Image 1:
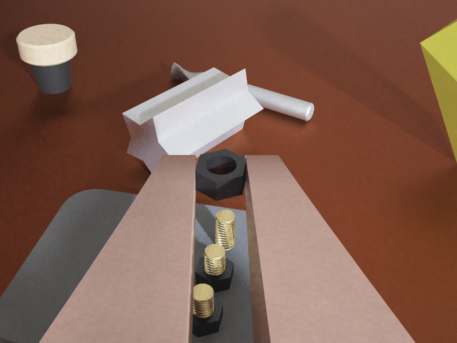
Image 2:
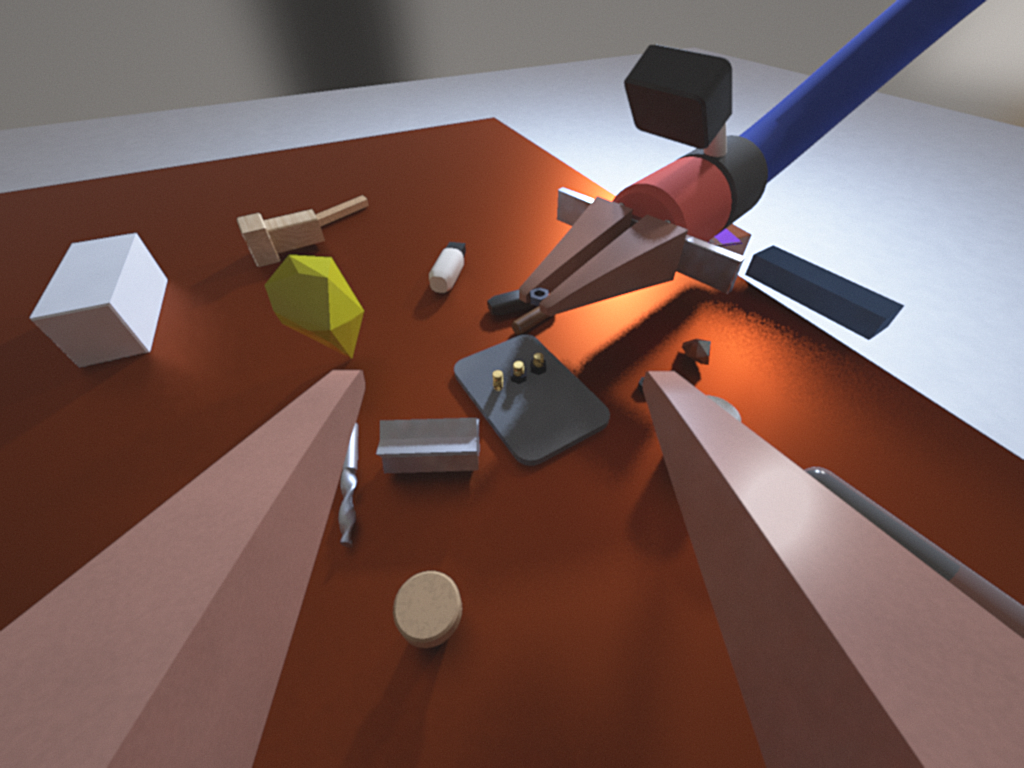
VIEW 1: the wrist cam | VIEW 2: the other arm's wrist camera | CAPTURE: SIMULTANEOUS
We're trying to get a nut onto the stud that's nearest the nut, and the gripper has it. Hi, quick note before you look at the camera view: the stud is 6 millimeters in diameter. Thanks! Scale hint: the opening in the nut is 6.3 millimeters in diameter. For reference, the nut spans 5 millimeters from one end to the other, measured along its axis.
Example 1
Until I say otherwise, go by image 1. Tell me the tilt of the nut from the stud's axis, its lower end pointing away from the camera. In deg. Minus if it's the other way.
1
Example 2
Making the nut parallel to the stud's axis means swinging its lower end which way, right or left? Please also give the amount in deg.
left, 1°
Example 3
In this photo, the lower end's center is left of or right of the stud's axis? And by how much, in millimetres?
right, 4.2 mm
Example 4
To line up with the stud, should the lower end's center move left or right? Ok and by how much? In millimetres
left, 4.2 mm
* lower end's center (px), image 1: x=221, y=184
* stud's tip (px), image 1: x=202, y=291
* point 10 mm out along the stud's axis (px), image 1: x=202, y=264
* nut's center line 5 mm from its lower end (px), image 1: x=221, y=165
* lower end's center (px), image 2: x=538, y=301
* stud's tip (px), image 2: x=538, y=355
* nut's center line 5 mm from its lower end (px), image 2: x=539, y=293
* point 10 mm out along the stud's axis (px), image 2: x=539, y=343
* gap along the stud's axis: 36.6 mm
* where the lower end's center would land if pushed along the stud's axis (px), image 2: x=536, y=350
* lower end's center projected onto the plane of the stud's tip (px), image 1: x=219, y=300
